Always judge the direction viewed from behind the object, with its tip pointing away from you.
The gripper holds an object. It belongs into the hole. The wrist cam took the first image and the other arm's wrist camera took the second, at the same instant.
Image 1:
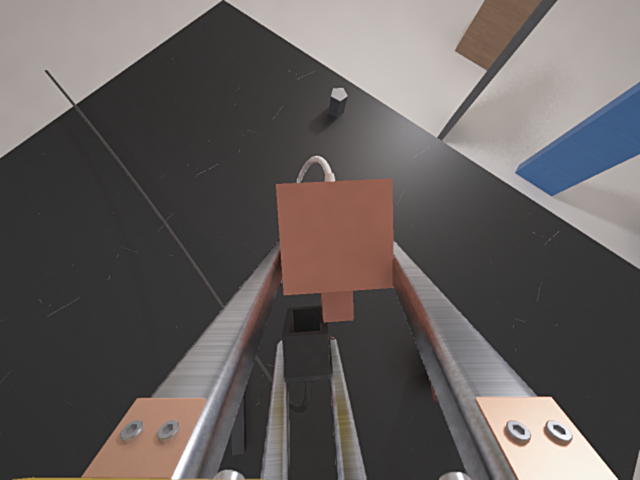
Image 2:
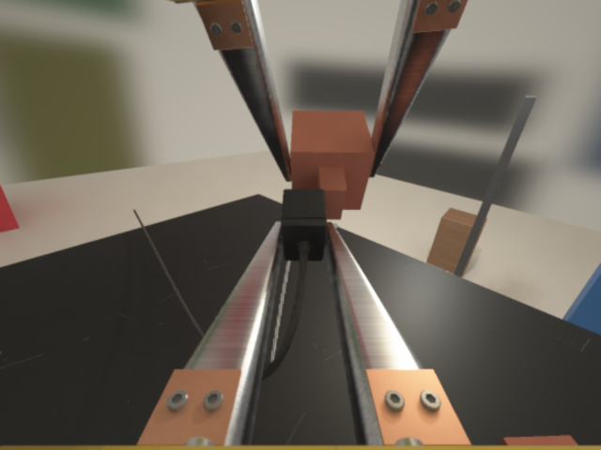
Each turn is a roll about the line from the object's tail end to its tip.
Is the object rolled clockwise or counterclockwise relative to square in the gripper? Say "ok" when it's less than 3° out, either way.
Counterclockwise
